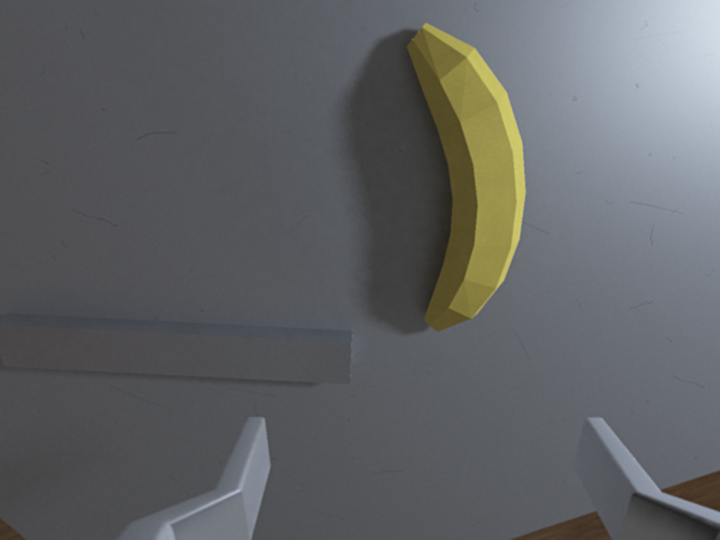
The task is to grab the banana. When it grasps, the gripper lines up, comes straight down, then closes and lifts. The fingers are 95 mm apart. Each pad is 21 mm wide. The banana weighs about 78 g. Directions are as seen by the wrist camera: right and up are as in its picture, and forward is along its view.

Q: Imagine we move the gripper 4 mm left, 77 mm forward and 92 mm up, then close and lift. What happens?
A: A finger hits the banana on the way in.

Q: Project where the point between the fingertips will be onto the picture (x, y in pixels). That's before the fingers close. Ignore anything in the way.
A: (390, 189)
